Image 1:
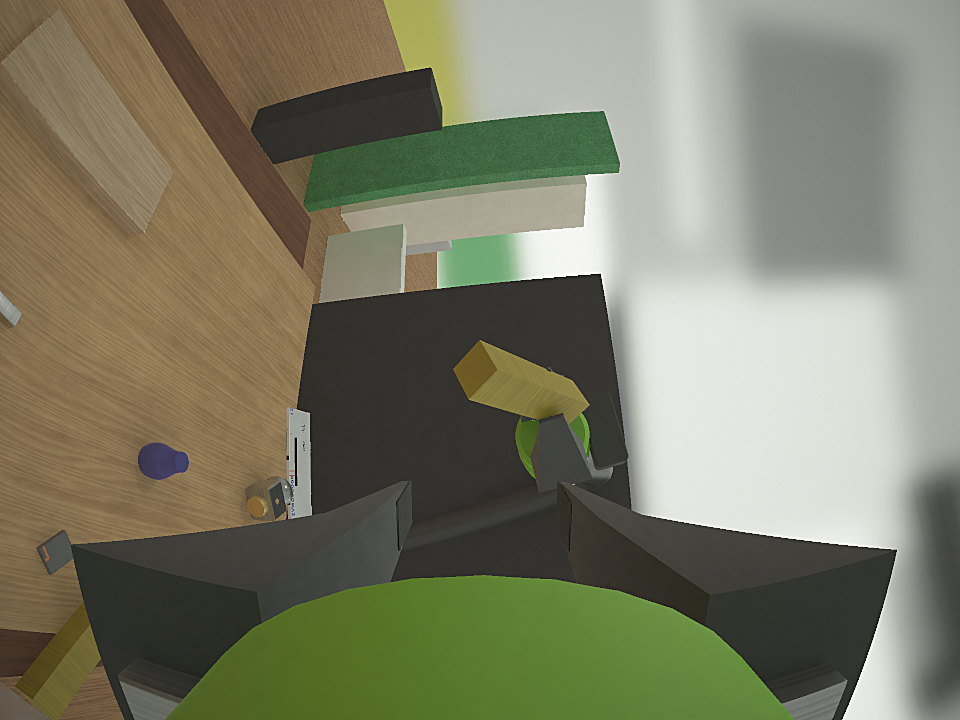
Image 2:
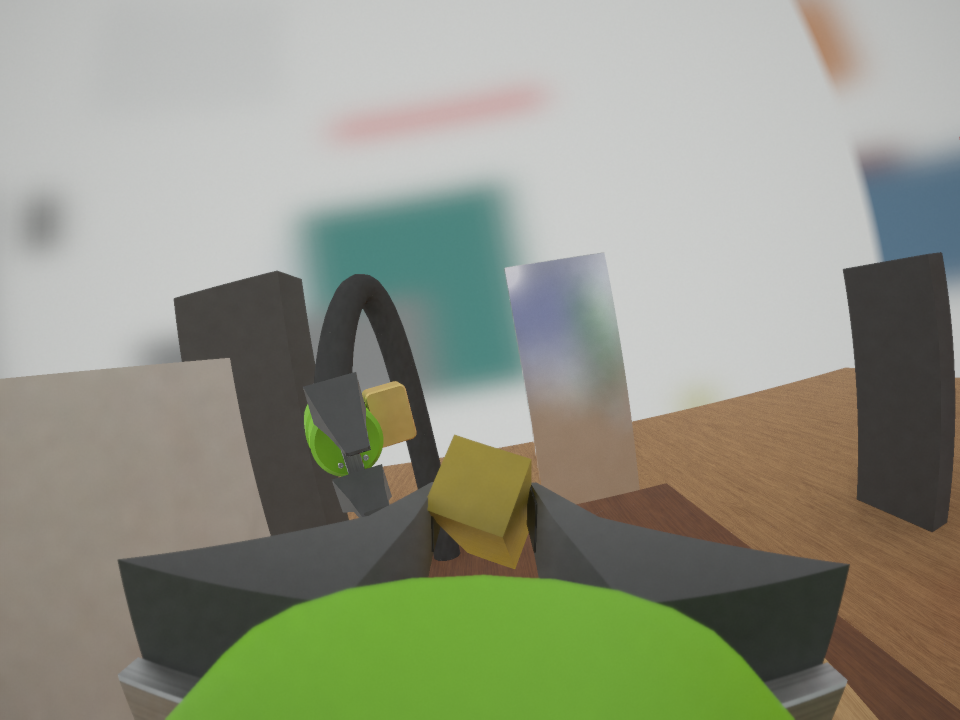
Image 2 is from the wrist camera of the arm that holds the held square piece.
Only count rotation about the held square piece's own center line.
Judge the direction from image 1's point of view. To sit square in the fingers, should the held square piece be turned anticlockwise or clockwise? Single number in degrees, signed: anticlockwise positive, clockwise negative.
-20
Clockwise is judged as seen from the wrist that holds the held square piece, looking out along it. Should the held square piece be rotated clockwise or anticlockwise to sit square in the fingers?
anticlockwise
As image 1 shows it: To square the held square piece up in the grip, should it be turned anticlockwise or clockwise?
clockwise
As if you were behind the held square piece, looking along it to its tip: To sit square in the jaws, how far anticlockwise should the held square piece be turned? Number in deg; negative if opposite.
20
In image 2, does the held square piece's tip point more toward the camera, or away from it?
away
